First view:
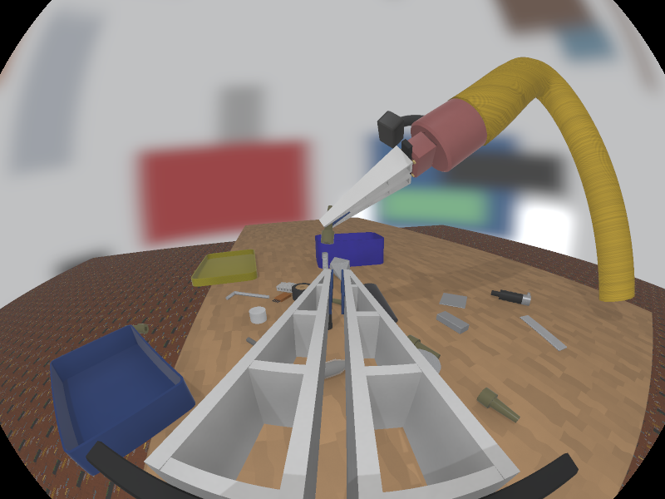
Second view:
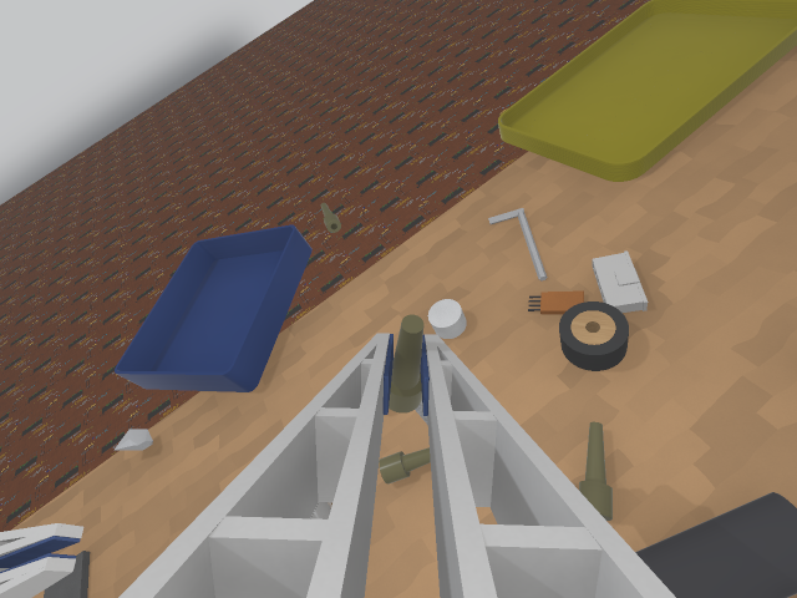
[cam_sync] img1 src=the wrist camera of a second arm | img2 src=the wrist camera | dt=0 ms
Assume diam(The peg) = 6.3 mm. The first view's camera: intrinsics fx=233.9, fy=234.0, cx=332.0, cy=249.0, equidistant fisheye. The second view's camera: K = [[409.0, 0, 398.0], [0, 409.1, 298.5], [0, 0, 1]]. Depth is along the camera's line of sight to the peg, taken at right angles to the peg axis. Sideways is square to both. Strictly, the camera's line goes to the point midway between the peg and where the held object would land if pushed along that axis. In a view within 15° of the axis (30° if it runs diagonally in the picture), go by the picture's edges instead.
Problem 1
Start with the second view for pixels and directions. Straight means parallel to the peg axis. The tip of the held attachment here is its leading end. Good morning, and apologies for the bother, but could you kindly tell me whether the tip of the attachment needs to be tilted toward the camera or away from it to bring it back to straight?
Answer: Toward
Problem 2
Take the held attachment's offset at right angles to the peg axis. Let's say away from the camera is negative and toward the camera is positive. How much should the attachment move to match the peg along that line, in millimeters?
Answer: -2 mm
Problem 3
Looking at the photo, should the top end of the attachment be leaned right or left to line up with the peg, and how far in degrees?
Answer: Left, 19°
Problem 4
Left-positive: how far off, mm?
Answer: 3 mm
